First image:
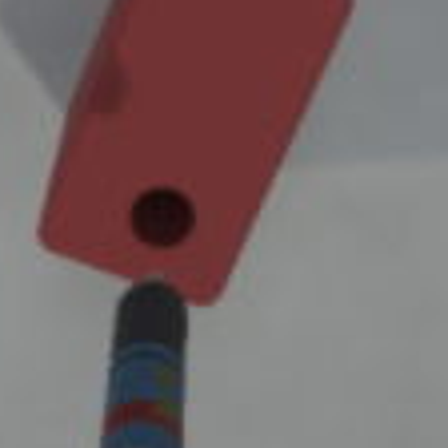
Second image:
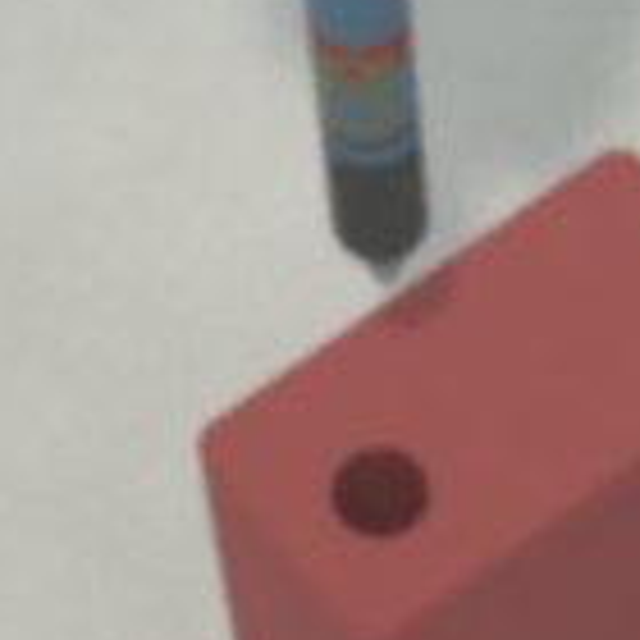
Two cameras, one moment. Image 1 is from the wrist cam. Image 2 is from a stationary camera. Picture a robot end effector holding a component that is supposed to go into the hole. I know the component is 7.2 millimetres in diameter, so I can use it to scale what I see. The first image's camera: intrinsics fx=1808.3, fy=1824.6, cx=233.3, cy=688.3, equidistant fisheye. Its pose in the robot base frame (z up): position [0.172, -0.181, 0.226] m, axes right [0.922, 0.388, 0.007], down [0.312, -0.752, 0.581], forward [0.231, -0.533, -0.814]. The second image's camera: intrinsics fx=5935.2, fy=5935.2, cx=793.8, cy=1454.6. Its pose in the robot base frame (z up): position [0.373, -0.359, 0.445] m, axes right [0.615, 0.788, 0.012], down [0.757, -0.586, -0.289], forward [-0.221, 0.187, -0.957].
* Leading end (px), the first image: [154, 275]
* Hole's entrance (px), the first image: [162, 218]
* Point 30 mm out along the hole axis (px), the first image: [154, 321]
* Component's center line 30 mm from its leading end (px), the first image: [144, 404]
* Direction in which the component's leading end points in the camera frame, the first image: [-0.01, -0.58, 0.81]
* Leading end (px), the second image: [387, 286]
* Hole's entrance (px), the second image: [380, 492]
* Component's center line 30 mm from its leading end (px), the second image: [365, 78]
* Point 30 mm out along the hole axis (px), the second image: [358, 309]
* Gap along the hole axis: 0.027 m
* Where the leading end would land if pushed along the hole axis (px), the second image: [406, 452]
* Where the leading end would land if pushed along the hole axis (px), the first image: [161, 186]
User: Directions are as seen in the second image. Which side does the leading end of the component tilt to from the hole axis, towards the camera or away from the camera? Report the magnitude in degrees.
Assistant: Away, 0.1°
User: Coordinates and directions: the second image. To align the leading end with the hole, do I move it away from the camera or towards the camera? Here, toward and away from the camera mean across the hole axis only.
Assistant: Towards
